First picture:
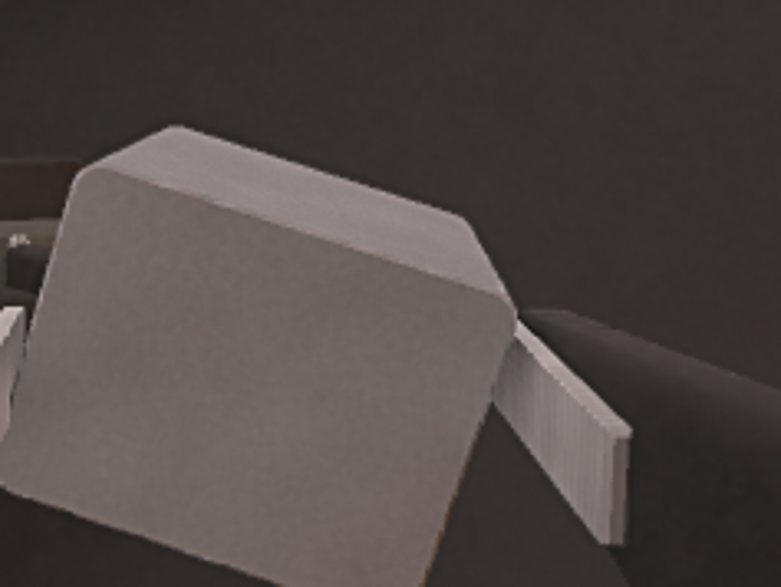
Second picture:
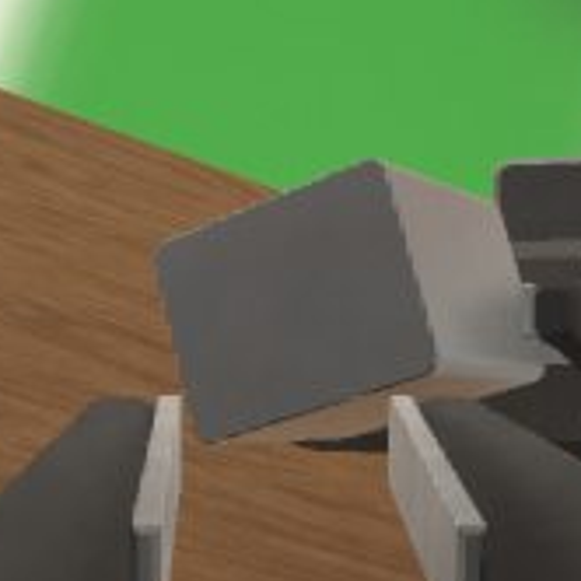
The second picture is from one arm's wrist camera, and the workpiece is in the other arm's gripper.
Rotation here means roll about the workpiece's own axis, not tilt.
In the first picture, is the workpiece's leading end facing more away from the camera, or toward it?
Away

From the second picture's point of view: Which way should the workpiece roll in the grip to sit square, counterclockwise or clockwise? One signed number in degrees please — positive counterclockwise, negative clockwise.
-17
